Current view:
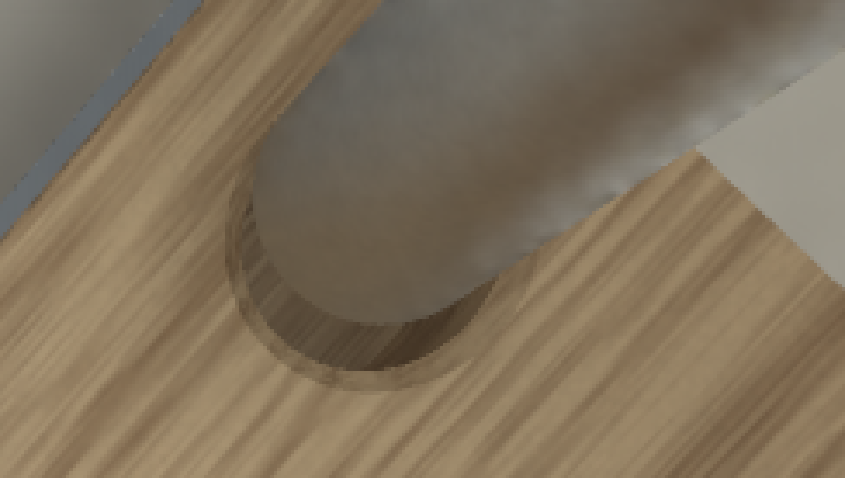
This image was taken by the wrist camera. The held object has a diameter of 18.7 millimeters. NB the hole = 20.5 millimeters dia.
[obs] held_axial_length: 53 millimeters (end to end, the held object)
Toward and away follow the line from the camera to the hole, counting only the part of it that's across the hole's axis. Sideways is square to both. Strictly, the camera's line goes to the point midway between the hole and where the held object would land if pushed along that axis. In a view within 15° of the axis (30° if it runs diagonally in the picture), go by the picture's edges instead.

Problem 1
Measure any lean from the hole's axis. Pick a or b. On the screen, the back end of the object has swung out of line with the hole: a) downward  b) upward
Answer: b
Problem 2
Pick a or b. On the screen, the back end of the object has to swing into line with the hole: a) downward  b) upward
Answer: a
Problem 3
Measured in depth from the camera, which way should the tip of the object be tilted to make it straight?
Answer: Away from the camera
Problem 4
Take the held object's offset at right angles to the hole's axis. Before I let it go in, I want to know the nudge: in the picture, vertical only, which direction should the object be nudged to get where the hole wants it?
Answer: Down
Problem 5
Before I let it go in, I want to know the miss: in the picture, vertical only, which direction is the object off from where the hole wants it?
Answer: Up
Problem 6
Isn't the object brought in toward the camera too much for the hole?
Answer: Yes
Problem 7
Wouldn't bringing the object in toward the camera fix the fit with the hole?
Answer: No
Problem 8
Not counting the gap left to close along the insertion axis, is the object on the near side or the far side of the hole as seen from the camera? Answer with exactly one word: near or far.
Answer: near
